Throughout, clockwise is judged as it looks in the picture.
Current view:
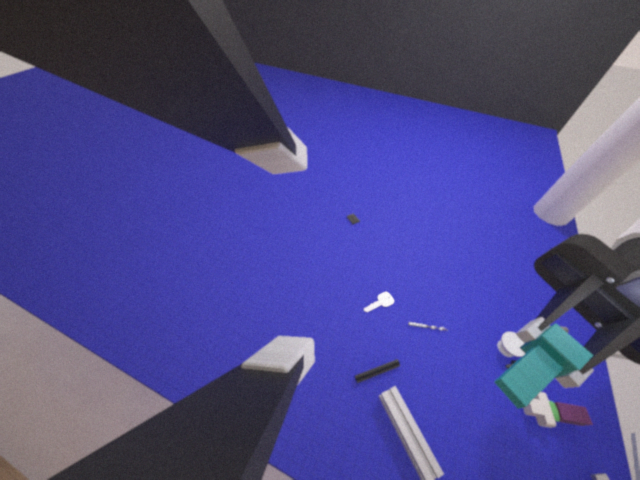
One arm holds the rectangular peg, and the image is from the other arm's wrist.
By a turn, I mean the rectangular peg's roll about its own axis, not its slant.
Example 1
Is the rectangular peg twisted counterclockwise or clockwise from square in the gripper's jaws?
Counterclockwise
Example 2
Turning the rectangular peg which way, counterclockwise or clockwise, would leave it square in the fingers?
Clockwise
